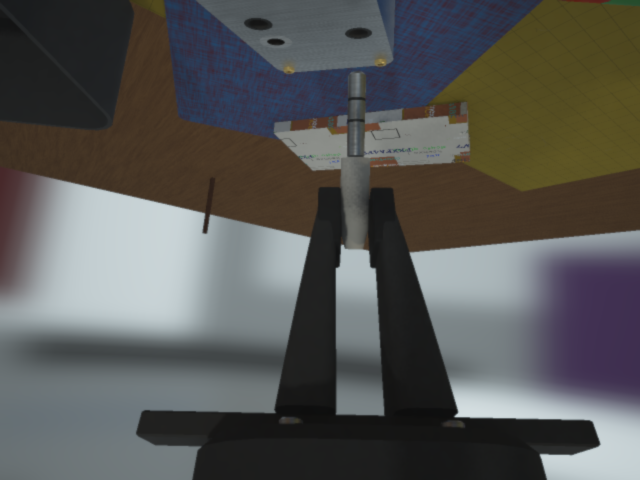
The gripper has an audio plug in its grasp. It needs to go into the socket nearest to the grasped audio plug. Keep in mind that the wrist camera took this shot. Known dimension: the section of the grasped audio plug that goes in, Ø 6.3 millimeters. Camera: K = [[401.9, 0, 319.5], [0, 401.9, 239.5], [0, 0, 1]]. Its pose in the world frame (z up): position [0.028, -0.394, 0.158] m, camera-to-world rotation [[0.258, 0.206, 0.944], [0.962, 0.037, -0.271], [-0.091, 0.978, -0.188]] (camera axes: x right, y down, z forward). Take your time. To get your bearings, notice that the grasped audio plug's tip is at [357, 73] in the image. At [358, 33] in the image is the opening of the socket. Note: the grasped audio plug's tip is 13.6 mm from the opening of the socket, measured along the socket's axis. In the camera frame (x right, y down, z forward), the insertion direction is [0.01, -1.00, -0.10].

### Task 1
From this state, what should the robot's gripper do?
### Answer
It's lined up and straight, so push it straight in.

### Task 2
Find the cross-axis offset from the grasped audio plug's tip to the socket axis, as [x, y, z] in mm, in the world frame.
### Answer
[0.1, 0.2, 0.0]

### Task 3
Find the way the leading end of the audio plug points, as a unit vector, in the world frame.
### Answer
[-0.29, 0.00, -0.96]

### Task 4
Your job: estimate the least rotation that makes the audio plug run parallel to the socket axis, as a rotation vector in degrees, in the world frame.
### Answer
[0, 0, 0]

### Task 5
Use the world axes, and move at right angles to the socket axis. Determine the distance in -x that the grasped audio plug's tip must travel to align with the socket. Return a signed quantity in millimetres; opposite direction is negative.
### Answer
-0.1
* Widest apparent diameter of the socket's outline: 19 px
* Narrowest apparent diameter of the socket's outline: 8 px
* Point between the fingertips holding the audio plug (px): [354, 202]
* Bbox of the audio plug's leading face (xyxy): [351, 71, 363, 75]
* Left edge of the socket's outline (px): [348, 33]
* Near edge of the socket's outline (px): [358, 29]
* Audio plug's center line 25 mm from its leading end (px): [355, 144]
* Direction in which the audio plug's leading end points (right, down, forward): [0.01, -1.00, -0.10]
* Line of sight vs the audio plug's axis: 73 degrees
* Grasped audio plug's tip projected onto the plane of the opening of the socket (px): [357, 33]
